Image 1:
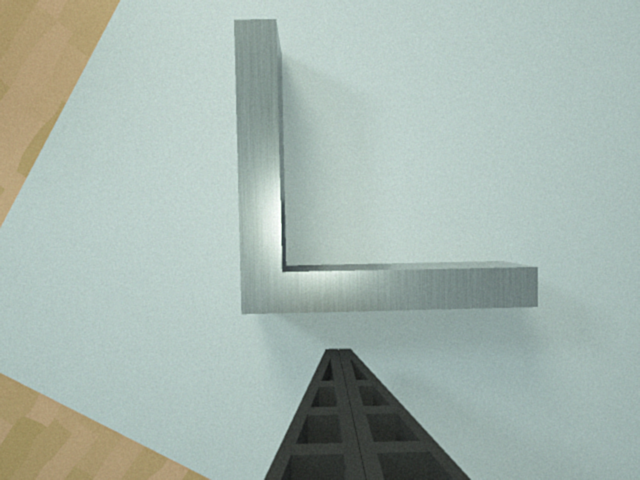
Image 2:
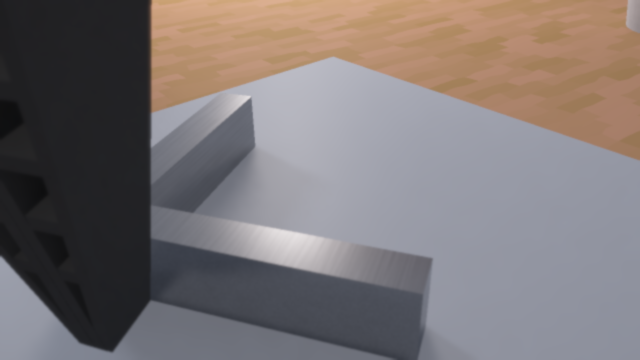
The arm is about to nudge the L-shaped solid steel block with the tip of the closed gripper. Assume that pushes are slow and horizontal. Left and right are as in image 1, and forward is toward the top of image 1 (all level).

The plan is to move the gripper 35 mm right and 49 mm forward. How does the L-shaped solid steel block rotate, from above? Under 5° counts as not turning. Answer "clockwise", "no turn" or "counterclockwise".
counterclockwise
